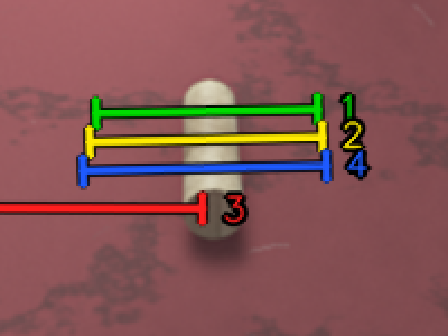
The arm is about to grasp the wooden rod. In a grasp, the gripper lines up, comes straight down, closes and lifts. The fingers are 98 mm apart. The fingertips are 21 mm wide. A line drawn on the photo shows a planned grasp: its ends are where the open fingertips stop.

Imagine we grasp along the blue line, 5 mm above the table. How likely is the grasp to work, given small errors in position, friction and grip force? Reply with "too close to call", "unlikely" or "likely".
likely
